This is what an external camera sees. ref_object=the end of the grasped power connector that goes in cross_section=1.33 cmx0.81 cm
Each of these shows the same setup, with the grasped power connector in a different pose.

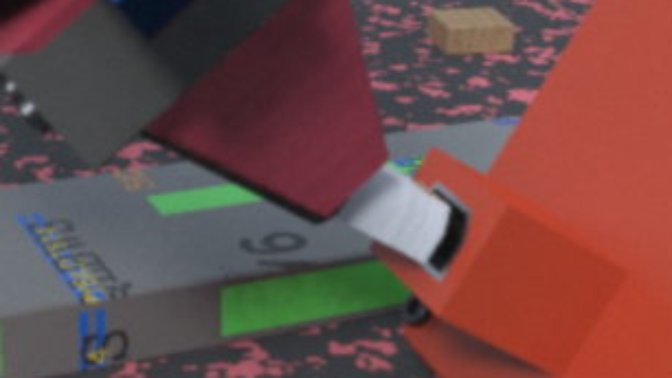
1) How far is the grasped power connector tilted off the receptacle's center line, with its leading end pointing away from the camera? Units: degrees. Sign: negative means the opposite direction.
0
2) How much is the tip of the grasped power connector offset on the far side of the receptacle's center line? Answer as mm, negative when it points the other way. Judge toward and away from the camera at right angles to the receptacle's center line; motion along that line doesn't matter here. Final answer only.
0.0
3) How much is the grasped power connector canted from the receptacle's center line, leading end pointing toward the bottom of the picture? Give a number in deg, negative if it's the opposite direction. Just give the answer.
0
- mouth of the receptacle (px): [435, 227]

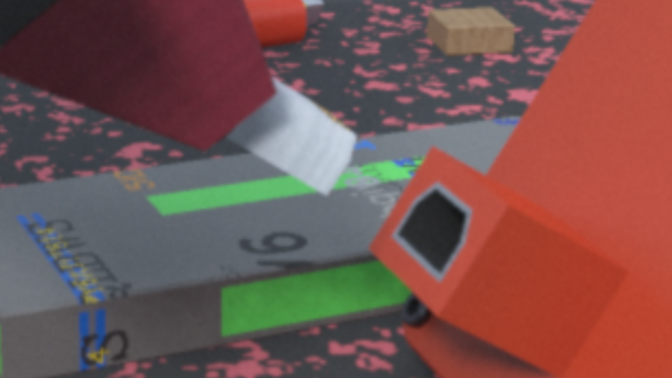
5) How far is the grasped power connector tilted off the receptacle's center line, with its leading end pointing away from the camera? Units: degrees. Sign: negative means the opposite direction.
0
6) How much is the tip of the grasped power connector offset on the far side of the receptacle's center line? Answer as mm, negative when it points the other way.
-7.7
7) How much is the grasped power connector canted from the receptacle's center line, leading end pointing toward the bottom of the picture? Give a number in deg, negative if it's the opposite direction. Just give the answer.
2
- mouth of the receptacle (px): [435, 227]

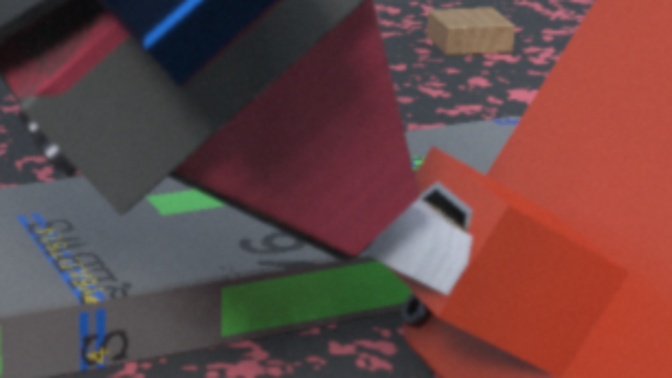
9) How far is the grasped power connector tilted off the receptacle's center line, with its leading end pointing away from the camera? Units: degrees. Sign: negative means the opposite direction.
4
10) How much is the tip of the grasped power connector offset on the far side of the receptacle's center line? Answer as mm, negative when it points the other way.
-4.2
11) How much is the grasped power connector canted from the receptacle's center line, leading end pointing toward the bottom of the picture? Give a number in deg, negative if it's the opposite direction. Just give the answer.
0
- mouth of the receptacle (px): [435, 227]

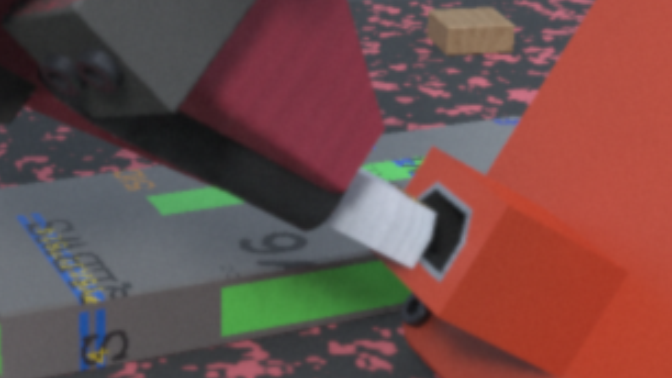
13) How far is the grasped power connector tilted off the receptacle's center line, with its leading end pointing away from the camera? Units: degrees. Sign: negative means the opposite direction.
0
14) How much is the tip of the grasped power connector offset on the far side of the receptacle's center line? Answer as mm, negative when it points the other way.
5.8
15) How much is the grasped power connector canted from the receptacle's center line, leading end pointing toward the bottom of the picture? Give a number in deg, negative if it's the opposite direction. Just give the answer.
0
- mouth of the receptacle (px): [435, 227]

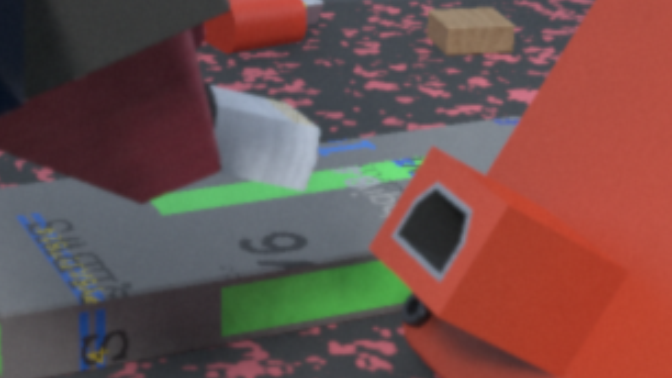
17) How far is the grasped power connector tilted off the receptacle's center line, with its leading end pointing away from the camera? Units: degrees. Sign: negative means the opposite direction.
4
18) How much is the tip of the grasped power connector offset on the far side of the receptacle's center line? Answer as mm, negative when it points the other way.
1.4
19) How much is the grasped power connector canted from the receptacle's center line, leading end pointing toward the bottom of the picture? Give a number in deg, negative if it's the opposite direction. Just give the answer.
-13
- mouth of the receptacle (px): [435, 227]

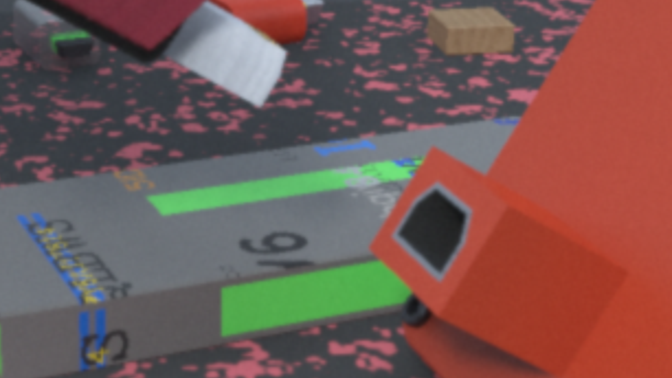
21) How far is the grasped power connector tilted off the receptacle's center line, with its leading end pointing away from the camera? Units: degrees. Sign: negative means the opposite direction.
0
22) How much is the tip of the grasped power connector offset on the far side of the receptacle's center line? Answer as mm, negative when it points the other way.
13.8
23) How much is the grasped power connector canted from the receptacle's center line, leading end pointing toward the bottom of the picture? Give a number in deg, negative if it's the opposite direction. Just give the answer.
0
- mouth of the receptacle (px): [435, 227]

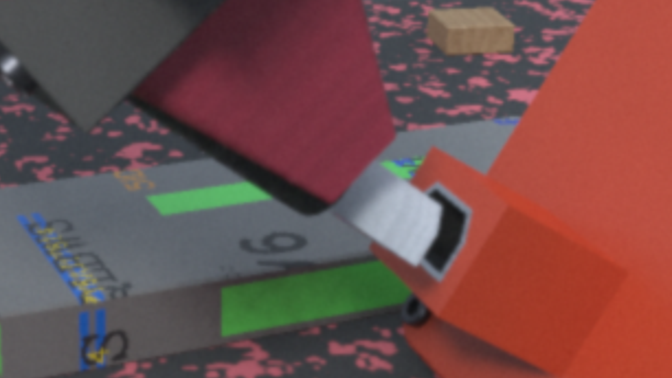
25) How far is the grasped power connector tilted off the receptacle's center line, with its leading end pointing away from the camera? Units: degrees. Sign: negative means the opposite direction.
5
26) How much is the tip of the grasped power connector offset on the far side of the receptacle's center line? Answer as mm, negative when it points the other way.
-12.0
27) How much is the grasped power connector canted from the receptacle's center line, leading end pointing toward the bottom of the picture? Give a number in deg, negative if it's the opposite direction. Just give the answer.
5
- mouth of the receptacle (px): [435, 227]

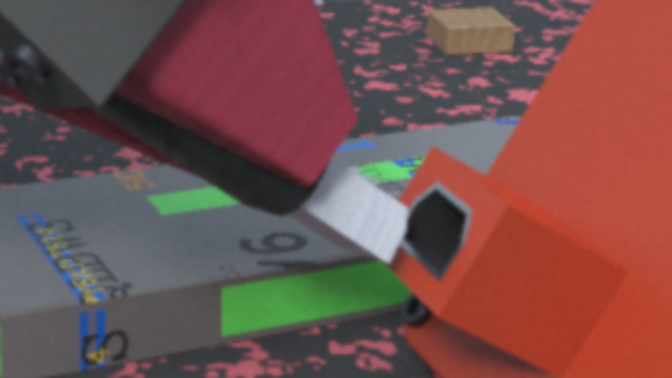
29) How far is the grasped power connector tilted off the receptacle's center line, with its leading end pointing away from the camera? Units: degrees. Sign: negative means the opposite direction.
0
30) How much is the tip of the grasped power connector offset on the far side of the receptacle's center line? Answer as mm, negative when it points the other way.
3.8
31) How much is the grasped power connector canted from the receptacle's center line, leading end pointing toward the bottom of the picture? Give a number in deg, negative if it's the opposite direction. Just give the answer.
5
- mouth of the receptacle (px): [435, 227]
